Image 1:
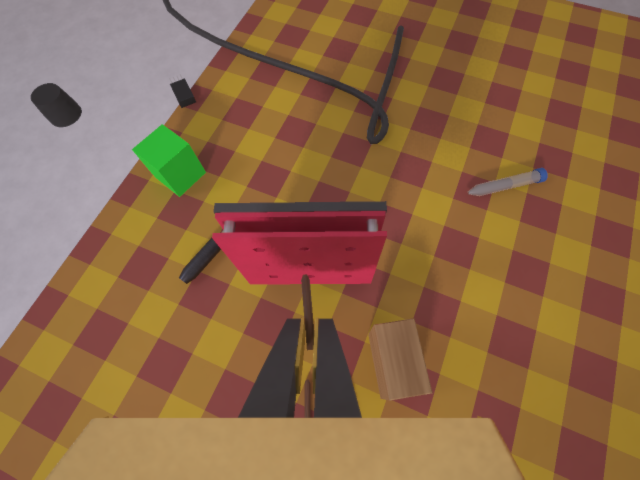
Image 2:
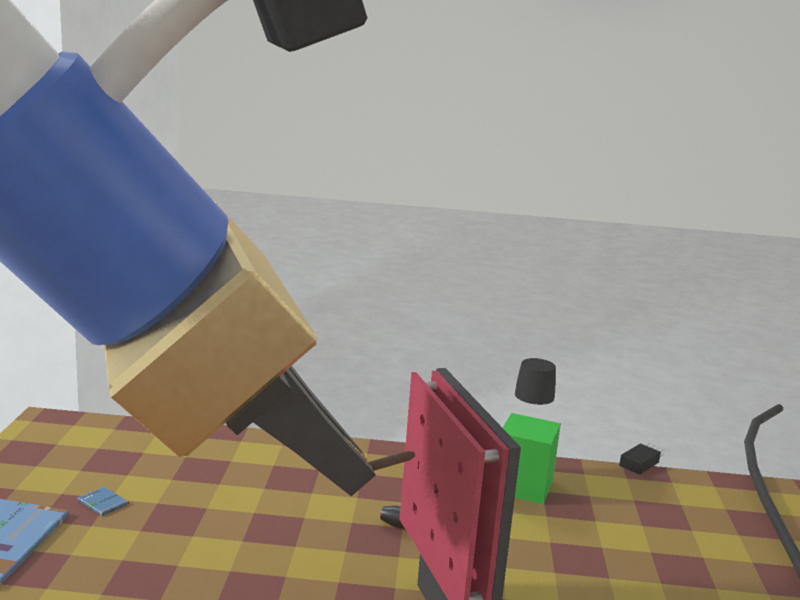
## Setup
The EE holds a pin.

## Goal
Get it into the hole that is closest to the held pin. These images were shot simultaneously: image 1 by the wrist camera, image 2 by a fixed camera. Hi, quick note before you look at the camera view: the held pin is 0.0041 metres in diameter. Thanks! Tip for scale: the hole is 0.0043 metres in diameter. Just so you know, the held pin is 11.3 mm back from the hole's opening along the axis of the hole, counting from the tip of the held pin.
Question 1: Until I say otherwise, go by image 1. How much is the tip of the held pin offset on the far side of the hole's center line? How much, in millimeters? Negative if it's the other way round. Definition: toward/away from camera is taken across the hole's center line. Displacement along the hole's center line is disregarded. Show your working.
Image 1: tip at (305, 274), hole at (304, 249)
Image 2: tip at (414, 454), hole at (440, 443)
Let g be the gap along the axis, d the offset away from image 1's camera, and s the offset to the right in image 1
s ≈ 0.5 mm
In image 1 it looks 11.9 mm out along the axis: 0.93 g + 0.36 d = 11.9
In image 2 it looks 3.3 mm across the axis (down is positive): 0.83 d + 0.56 s = 3.3
Solving: g = 11.4 mm, d = 3.6 mm
Answer: 3.6
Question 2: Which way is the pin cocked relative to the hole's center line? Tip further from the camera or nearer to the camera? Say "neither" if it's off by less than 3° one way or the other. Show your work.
If it were straight, the pin would be seen about 73° from end-on
It's seen about 80° from end-on
Its rear end leans 80 - 73 = 7° further from the camera, so its tip points nearer to the camera
Answer: nearer
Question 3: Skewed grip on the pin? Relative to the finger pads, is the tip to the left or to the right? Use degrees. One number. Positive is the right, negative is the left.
-6
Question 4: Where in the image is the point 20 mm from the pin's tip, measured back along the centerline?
(308, 317)
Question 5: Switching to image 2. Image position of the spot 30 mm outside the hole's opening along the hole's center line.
(371, 450)
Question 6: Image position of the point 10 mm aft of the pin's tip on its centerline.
(392, 460)
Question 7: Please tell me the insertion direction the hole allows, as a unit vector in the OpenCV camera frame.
[0.94, -0.04, 0.33]
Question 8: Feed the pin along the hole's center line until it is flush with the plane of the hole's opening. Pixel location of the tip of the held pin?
(439, 451)
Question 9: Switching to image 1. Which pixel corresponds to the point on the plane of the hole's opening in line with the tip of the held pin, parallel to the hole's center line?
(305, 252)
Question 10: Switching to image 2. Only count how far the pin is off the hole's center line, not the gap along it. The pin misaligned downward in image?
Yes
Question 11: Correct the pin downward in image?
No
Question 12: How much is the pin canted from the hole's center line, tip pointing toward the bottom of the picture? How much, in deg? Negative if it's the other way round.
-9
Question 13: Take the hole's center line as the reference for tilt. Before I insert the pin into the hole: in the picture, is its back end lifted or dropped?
Dropped
